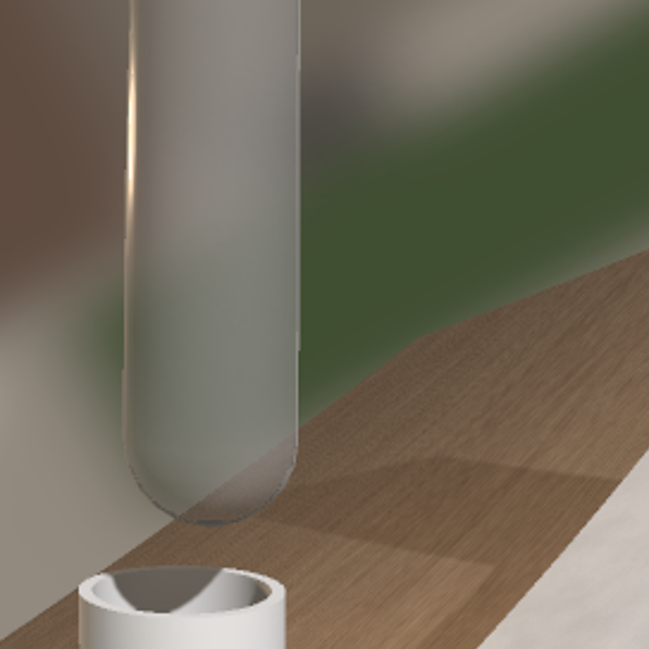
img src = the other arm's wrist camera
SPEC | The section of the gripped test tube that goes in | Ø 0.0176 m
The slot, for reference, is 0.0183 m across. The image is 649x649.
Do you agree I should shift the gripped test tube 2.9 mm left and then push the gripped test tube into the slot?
Yes. It's already straight, so go ahead.
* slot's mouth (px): (181, 589)
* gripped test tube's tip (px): (210, 523)
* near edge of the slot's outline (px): (180, 614)
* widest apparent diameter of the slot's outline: 179 px
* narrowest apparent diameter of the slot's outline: 45 px
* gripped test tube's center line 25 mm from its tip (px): (211, 278)
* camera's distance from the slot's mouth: 11.8 cm
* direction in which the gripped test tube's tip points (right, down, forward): [-0.01, 0.99, -0.12]
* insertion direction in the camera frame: [-0.01, 0.99, -0.13]
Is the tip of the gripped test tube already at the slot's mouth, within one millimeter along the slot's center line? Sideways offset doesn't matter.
no
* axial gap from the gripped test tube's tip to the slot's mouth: 7.0 mm
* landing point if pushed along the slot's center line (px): (210, 589)
